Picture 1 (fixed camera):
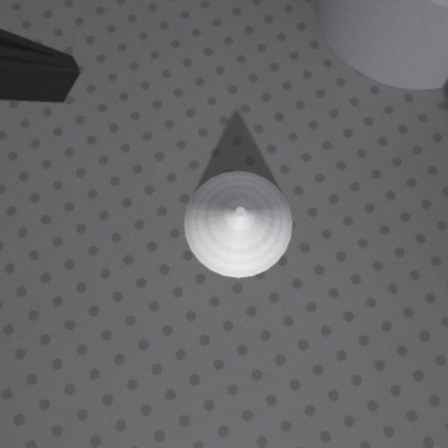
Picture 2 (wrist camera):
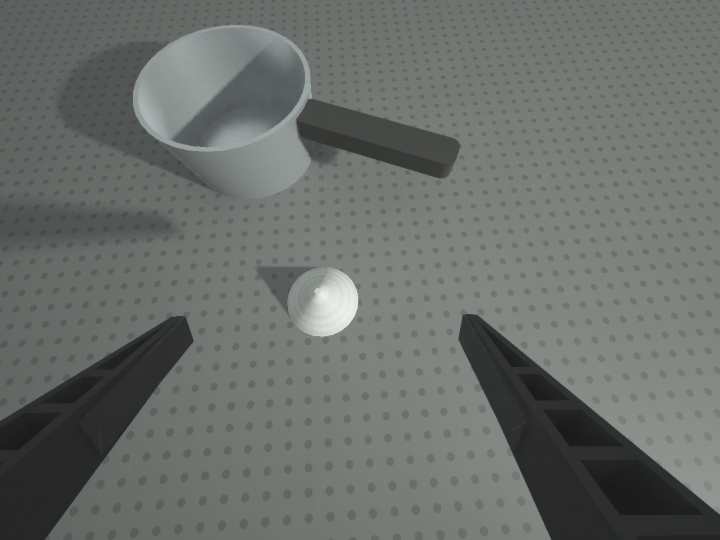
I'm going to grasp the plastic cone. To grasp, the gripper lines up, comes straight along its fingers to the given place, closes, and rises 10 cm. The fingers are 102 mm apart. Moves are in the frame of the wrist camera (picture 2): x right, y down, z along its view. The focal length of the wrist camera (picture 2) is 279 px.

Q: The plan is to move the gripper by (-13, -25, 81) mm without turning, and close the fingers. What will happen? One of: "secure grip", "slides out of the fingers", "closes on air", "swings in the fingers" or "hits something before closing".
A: closes on air

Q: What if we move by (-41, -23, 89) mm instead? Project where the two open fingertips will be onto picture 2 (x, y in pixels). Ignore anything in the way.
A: (209, 269) and (355, 268)

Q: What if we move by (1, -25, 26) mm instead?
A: (226, 265) and (442, 263)

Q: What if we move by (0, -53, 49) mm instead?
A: (244, 215) and (428, 213)

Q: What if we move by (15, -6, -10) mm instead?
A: (216, 317) and (515, 315)

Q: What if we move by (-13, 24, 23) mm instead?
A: (191, 371) and (413, 369)
